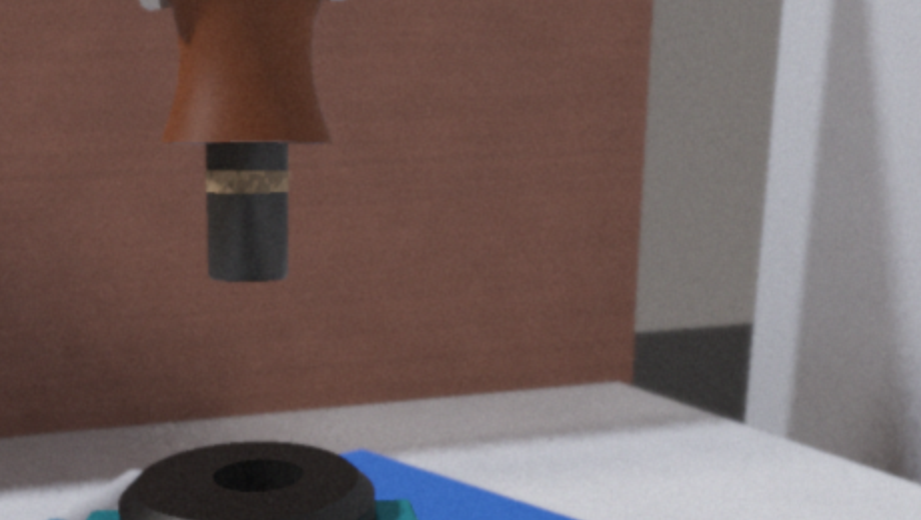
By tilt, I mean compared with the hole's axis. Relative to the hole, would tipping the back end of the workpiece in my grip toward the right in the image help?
No
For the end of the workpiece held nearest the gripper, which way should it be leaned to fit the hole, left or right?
left
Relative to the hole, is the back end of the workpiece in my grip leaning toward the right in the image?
Yes
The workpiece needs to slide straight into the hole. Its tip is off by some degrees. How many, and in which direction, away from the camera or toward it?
2 degrees, toward the camera.
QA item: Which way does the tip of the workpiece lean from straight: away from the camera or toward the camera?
The tip leans 2° toward the camera.
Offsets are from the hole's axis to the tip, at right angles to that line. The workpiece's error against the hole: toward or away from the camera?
Away
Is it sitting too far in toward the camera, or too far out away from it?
Too far out away from it
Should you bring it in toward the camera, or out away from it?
In toward the camera
